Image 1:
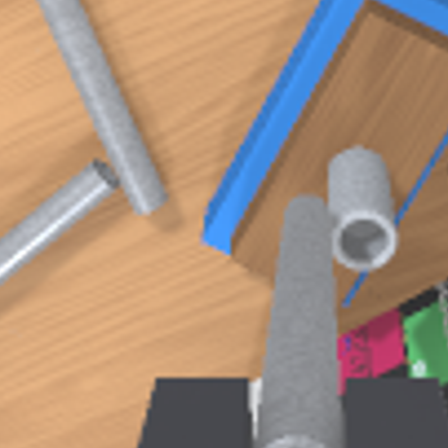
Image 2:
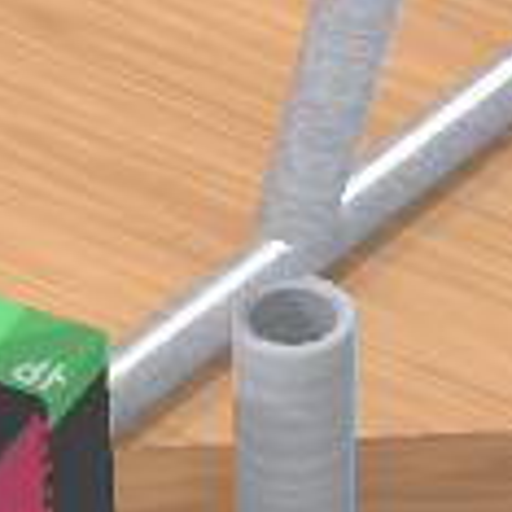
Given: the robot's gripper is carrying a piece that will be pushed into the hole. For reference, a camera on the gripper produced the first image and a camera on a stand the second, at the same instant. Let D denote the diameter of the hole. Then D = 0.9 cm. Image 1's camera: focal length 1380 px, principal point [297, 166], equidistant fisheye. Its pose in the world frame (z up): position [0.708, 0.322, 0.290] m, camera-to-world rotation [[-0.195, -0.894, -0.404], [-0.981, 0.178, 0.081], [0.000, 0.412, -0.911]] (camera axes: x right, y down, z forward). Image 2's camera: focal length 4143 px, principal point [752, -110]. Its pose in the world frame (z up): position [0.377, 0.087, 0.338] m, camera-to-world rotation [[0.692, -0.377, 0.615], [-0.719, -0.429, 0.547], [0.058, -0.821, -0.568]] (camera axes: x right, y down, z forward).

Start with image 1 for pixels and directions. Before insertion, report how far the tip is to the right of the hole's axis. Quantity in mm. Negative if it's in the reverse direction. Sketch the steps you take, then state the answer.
Tip at [307, 217], hole at [363, 242]
Gap along the axis ≈ 1.4 mm
Pushed straight in, it lands at [307, 213]
Its miss has a component of 55.0 px left
Scale that way ≈ 5.36 px/mm
Offset = 55.0 / 5.36 = 10.3 mm
=> -10.3

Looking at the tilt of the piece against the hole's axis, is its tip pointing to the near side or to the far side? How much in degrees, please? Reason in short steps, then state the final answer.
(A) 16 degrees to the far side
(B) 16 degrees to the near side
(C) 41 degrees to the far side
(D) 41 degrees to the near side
If it were straight, the piece would be seen about 26° from end-on
It's seen about 10° from end-on
Its back end leans 26 - 10 = 16° to the near side, so its tip points to the far side
=> A

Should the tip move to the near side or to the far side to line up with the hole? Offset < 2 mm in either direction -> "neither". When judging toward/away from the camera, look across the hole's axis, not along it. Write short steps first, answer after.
Image 1: tip at [307, 217], hole at [363, 242]
Image 2: tip at [293, 225], hole at [293, 312]
Let g be the gap along the axis, d the offset away from image 1's camera, and s the offset to the right in image 1
s ≈ -10.3 mm
In image 1 it looks -5.7 mm out along the axis: 0.46 g + 0.89 d + 0.04 s = -5.7
In image 2 it looks 9.0 mm out along the axis: 0.76 g - 0.35 d - 0.55 s = 9.0
Solving: g = 1.3 mm, d = -6.6 mm
=> Far side

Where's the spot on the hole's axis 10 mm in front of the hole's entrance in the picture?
[366, 267]

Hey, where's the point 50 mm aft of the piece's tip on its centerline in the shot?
[304, 275]

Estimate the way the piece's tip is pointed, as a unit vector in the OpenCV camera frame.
[0.01, -0.14, 0.99]

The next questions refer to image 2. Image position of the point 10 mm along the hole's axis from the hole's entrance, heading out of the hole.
[292, 236]

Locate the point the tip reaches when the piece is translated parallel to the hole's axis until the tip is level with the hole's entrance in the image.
[293, 235]

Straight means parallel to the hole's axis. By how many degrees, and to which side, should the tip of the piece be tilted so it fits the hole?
14° to the right

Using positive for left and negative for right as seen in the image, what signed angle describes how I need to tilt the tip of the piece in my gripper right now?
-14°
